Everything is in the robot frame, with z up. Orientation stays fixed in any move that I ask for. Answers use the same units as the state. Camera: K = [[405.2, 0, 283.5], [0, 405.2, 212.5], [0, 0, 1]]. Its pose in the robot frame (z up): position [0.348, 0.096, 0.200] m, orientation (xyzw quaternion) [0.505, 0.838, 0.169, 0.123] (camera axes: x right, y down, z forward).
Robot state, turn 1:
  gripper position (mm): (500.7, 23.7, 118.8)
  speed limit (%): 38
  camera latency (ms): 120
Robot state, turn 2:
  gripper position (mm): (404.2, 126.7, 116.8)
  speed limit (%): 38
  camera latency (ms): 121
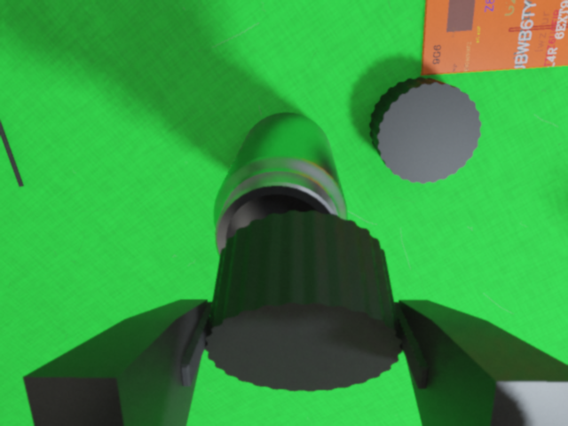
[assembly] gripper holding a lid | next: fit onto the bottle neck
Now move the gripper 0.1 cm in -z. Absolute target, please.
(404.2, 126.7, 115.8)
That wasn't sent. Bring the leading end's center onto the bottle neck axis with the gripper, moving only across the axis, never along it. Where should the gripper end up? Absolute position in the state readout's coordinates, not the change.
(408.4, 120.8, 116.8)
